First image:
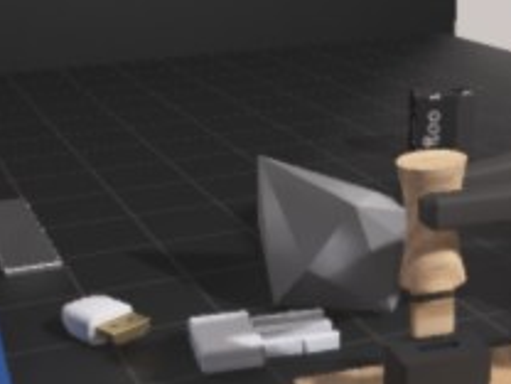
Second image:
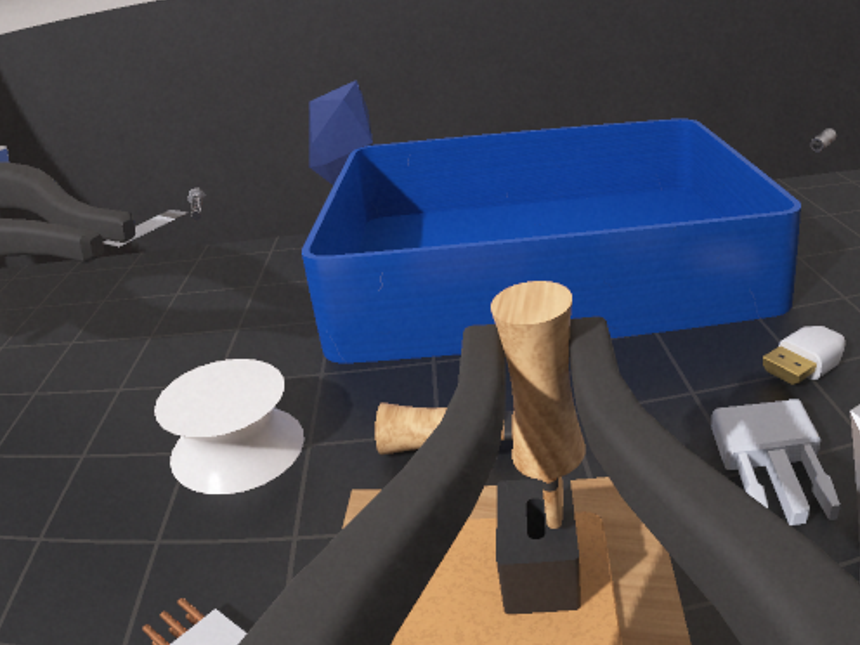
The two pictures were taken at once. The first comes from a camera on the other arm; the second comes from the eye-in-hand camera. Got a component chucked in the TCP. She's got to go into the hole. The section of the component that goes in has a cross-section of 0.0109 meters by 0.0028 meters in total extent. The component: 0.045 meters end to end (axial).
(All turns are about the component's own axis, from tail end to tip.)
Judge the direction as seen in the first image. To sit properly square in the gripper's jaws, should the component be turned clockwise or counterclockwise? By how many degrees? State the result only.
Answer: 6 degrees counterclockwise

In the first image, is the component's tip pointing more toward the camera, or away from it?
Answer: Away

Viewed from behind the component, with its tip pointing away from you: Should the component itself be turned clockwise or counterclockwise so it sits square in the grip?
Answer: Counterclockwise

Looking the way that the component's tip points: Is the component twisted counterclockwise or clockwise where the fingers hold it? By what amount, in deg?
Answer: 6 degrees clockwise

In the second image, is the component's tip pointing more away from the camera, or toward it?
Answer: Away
